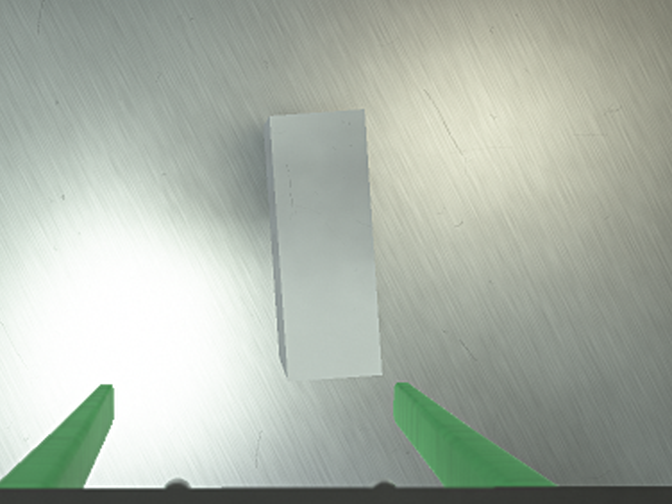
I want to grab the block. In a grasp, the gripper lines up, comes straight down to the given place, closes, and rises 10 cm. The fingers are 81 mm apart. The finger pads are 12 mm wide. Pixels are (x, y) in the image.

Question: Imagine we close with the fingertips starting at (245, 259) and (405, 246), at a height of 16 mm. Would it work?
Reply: Yes.
